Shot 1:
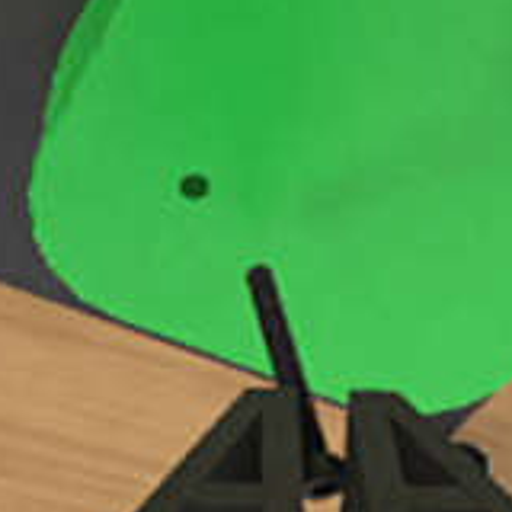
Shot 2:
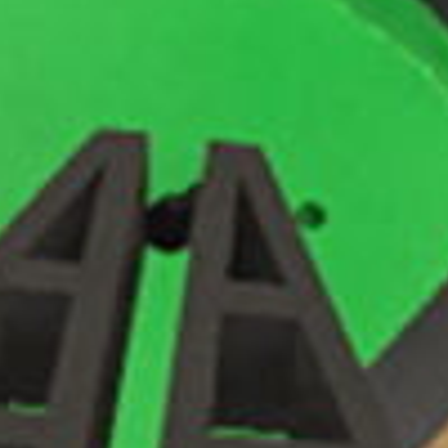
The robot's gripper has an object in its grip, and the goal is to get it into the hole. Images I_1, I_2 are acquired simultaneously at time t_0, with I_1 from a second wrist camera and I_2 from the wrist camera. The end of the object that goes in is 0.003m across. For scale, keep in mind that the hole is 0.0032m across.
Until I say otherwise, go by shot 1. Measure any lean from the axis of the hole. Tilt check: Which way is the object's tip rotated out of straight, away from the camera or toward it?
The tip is rotated 7.2° toward the camera.
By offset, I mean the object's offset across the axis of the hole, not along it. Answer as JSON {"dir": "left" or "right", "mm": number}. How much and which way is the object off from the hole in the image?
{"dir": "right", "mm": 5.8}
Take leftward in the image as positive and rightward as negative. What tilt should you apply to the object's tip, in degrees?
-8.5°
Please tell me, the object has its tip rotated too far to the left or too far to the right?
Too far to the left.
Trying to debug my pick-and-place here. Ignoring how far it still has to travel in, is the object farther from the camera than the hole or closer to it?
Farther
